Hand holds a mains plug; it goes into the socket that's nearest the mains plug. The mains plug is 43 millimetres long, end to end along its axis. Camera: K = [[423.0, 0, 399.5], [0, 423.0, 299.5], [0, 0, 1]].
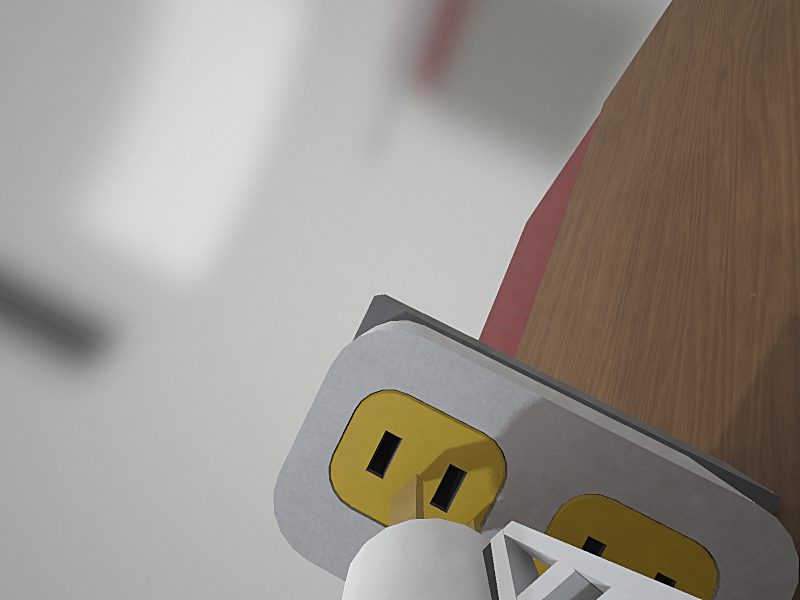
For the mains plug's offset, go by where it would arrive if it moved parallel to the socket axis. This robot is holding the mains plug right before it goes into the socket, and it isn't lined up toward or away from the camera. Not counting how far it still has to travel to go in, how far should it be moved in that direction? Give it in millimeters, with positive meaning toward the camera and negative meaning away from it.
+4.7 mm
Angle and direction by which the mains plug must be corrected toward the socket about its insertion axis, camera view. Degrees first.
15° counterclockwise
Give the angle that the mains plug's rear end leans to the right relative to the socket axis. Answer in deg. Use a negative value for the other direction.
4
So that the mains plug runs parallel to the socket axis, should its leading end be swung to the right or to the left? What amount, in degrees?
right, 4 degrees
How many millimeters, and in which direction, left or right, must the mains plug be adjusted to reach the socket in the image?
3.9 mm, left
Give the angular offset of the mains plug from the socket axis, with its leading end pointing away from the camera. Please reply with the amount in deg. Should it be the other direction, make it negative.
-9
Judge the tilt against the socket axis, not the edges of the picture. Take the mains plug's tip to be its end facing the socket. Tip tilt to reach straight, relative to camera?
9° away from the camera.
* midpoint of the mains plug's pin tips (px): (435, 509)
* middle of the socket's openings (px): (416, 471)
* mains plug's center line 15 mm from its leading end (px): (440, 585)
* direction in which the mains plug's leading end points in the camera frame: [0.04, -0.19, 0.98]
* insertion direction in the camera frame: [0.10, -0.03, 0.99]
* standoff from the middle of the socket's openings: 3.4 mm
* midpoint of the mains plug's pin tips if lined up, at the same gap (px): (414, 480)
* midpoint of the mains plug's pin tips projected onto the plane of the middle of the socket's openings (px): (435, 499)
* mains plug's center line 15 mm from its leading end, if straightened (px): (434, 568)
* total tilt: 10 degrees
